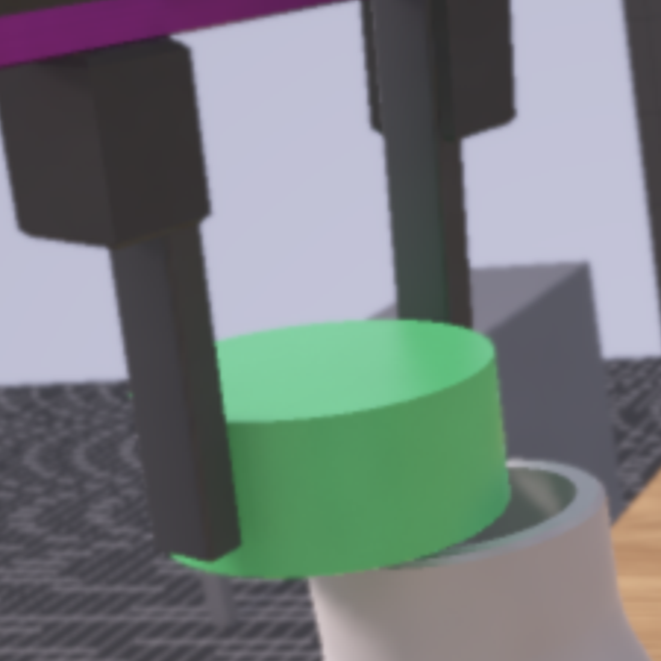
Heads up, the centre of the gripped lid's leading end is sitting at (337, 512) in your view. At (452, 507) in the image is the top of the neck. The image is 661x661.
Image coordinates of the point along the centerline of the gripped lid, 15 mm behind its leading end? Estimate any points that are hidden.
(321, 415)
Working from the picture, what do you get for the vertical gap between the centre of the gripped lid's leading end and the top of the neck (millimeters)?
2.6
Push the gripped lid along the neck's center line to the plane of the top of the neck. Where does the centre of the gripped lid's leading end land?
(340, 528)
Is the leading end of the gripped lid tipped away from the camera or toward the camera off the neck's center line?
away
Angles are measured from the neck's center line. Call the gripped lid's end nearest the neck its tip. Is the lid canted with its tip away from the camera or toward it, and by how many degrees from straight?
Tip away from the camera, 2.1°
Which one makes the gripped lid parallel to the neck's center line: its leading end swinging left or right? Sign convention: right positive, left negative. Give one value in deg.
2.7
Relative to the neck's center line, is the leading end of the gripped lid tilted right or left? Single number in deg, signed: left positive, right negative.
2.7
